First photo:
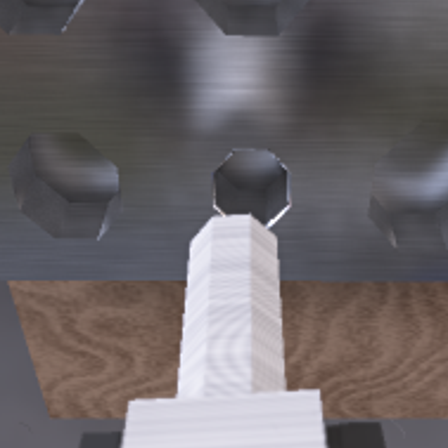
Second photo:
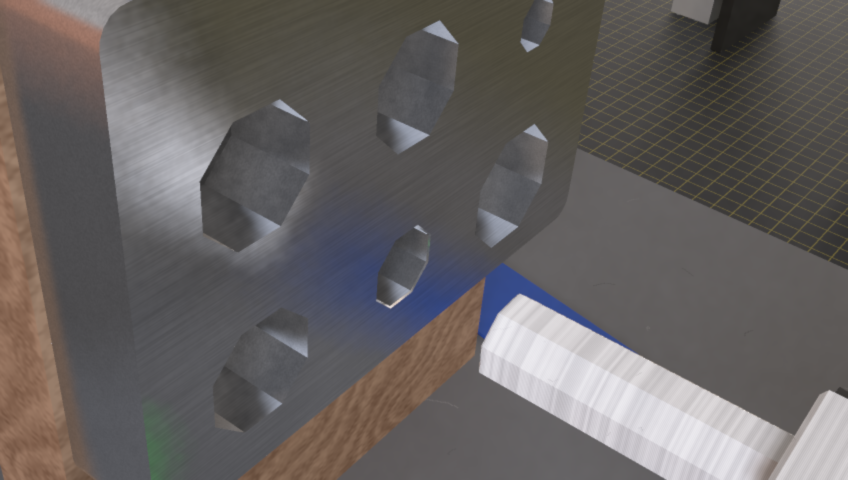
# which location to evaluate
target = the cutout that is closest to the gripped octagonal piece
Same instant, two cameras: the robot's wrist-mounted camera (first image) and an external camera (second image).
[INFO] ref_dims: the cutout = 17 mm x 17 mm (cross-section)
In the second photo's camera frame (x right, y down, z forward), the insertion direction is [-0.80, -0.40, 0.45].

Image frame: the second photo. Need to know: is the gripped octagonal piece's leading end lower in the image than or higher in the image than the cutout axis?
Lower
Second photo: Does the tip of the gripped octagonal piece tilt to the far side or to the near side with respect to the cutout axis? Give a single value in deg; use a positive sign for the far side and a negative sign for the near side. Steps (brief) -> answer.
If it were straight, the gripped octagonal piece would be seen about 70° from end-on
It's seen about 71° from end-on
Its back end leans 71 - 70 = 1° to the far side, so its tip points to the near side
Answer: -1
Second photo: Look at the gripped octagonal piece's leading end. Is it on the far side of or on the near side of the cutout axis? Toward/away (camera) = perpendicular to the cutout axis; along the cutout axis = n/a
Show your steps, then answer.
The second photo: tip at [503, 334], cutout at [404, 267]
The first photo: tip at [235, 254], cutout at [251, 190]
Let g be the gap along the axis, d the offset away from the second photo's camera, and s the offset downward in the second photo
s ≈ 2.5 mm
In the second photo it looks 23.0 mm out along the axis: 0.89 g + 0.46 d = 23.0
In the first photo it looks -3.3 mm across the axis (right is positive): 0.72 d - 0.69 s = -3.3
Solving: g = 27.0 mm, d = -2.2 mm
Answer: Near side
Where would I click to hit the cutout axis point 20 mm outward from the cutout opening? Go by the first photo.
[251, 235]
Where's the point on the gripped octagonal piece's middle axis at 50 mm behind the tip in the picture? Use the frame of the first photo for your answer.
[232, 431]
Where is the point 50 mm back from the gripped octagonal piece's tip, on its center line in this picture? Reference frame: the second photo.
[747, 466]
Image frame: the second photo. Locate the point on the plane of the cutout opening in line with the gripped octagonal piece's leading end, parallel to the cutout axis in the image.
[393, 275]
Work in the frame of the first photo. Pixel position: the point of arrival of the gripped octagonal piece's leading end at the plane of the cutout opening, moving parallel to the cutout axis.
[236, 191]
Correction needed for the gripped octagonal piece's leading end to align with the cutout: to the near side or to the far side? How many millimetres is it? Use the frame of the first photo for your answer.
Near side, 0.3 mm
